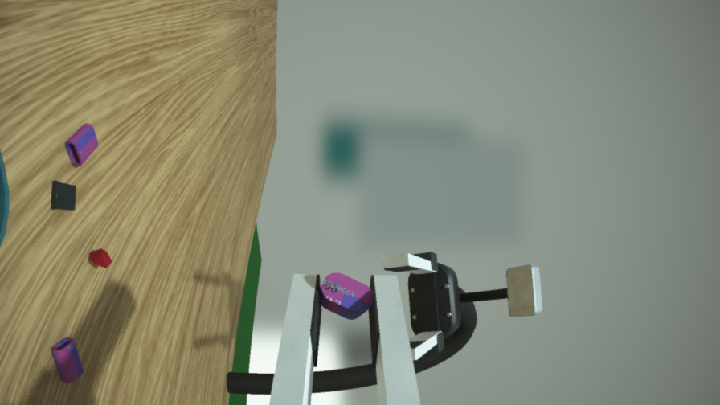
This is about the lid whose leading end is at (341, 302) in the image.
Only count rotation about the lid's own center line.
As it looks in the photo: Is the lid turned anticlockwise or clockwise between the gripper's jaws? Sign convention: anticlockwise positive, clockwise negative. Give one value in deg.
-24.0
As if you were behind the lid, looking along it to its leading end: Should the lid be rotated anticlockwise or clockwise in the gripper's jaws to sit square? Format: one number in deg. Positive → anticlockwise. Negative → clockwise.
+24.0
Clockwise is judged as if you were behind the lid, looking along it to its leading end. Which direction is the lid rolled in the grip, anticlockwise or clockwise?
Clockwise
